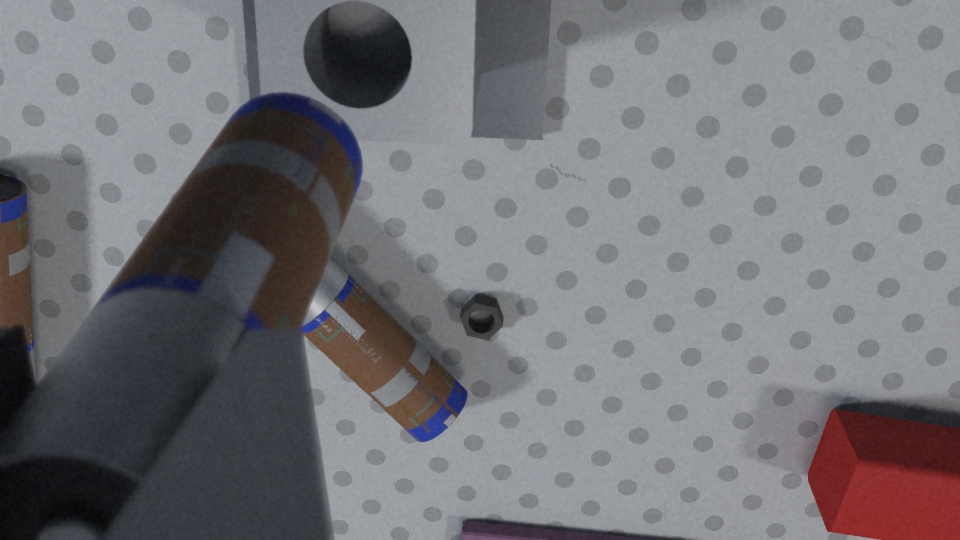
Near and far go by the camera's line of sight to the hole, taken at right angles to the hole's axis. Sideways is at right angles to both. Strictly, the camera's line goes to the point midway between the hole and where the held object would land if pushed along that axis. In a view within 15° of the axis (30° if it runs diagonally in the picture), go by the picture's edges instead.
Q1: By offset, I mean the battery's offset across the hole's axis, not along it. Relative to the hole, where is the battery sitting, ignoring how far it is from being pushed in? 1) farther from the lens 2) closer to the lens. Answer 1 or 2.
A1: 2
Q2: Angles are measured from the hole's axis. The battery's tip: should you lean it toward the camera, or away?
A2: away
